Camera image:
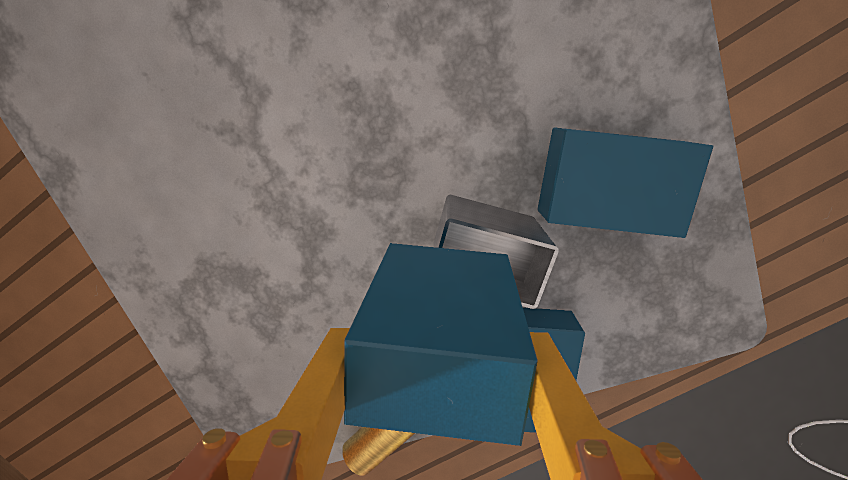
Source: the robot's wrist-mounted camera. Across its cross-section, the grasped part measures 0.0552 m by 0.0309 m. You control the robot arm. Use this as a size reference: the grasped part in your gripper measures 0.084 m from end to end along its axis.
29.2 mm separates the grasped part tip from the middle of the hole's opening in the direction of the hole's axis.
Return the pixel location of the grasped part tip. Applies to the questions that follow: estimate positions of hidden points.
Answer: [445, 277]
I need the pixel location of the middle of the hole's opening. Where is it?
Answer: [493, 264]
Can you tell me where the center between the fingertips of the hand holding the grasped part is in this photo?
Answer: [438, 351]
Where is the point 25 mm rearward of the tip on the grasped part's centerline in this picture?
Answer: [443, 302]
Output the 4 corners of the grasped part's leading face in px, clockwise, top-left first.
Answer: [392, 244], [505, 255], [497, 310], [389, 299]
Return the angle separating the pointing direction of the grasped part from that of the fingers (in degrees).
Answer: 3.8
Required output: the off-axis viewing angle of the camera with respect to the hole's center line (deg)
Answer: 21.6
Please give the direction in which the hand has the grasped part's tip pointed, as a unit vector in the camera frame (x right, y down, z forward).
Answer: [0.08, -0.33, 0.94]
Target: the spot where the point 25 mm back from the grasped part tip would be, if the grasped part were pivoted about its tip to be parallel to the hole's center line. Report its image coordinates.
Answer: [445, 300]
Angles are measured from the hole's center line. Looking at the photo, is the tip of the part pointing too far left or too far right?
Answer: It's pointing too far right.
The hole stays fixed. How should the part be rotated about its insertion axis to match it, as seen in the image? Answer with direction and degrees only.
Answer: clockwise 10.4 degrees
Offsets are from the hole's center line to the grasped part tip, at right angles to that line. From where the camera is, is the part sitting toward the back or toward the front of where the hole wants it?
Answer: front
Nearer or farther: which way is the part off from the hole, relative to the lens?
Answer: Nearer
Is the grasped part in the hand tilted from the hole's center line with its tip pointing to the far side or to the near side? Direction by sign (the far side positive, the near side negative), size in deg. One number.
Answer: -1.6
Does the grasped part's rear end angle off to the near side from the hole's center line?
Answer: no
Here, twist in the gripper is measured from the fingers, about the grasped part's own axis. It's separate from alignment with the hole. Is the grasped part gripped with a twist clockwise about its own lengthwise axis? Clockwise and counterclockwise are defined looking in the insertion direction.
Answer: yes
